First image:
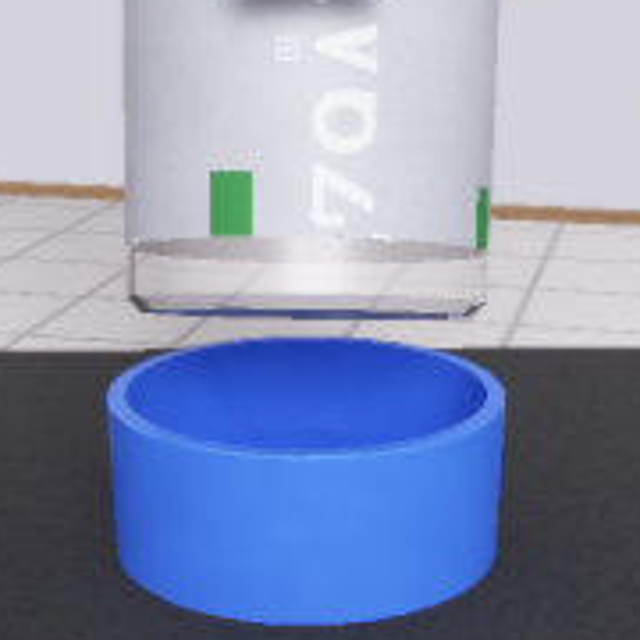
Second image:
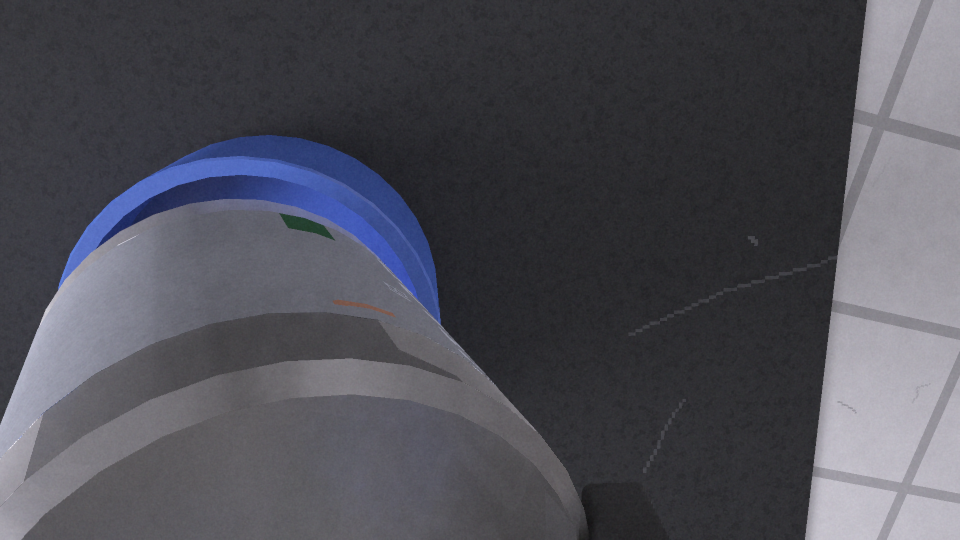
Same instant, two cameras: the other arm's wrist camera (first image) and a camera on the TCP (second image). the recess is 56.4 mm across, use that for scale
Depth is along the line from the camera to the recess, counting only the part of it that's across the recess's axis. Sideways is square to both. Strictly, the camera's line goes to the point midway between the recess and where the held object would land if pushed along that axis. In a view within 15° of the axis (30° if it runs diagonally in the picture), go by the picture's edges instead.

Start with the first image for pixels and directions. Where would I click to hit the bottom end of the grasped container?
(306, 314)

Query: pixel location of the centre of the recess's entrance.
(306, 388)

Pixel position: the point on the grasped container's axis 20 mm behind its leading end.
(308, 177)

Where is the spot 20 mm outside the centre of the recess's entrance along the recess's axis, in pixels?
(306, 258)

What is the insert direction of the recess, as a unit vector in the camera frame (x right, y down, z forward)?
[0.00, 0.88, 0.48]

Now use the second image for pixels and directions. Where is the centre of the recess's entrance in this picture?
(252, 345)

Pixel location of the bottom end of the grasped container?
(238, 375)

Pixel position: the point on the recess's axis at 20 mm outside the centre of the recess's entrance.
(225, 400)

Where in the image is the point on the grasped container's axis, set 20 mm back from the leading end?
(252, 438)

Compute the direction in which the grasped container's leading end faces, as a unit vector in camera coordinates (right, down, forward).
[-0.36, -0.29, 0.89]

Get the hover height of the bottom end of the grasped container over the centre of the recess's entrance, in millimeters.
12

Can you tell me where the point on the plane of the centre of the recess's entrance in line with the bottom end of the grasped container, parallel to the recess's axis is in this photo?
(252, 345)

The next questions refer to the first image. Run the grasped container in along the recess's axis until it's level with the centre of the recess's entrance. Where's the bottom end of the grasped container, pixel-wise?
(306, 388)

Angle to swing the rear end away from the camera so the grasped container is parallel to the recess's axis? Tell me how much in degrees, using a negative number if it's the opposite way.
-16

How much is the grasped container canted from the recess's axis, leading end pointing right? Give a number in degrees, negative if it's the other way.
-1

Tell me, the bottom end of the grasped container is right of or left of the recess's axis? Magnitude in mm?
0 mm

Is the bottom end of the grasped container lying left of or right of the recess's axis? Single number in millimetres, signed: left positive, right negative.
0
